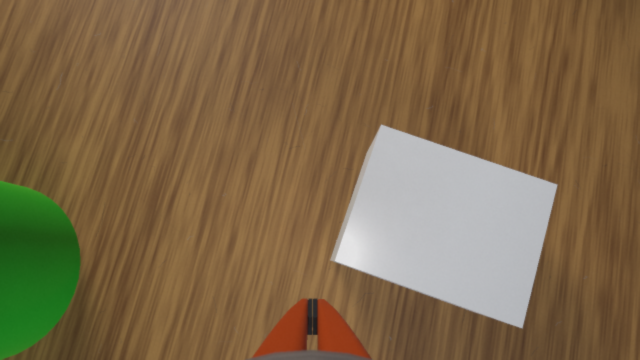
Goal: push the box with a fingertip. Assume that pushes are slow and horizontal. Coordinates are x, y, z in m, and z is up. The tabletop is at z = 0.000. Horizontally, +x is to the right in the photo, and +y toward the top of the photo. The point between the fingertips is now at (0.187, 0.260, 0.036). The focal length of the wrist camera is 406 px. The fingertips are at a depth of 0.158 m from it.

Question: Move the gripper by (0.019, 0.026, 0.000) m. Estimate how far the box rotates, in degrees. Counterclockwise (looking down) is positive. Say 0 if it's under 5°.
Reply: -14

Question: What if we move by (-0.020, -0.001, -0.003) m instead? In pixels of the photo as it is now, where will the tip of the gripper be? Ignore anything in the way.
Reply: (261, 309)

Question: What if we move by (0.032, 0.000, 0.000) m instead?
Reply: (394, 306)

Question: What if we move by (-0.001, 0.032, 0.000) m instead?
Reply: (310, 223)

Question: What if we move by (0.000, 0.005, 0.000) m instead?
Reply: (312, 292)

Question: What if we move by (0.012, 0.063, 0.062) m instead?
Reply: (356, 90)

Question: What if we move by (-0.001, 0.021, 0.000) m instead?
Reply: (310, 252)
